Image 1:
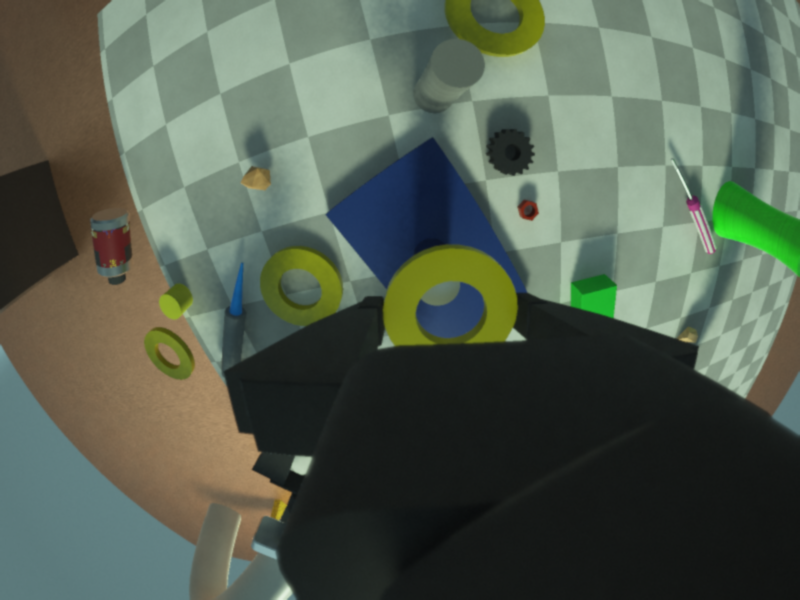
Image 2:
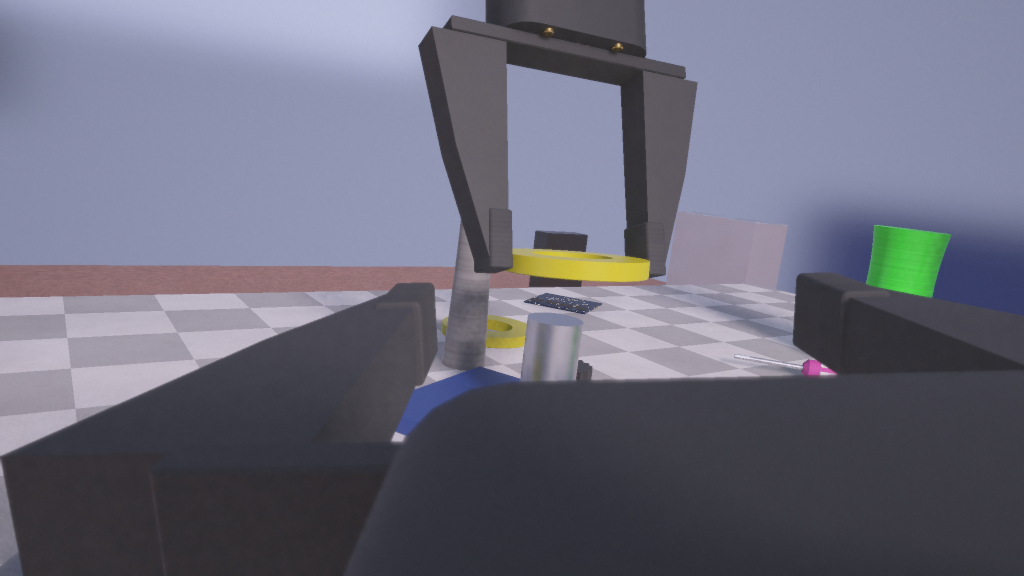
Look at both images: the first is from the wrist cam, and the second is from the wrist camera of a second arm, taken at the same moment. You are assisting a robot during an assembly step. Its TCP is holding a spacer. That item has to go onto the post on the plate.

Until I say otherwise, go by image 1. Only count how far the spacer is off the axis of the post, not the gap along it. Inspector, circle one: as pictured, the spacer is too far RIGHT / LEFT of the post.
Right
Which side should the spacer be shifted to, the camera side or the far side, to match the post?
The camera side, 2 mm.
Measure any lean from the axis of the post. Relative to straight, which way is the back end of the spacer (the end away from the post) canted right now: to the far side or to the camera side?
Camera side
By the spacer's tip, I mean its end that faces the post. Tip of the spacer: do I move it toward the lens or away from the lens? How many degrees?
Toward the lens, 4.5°
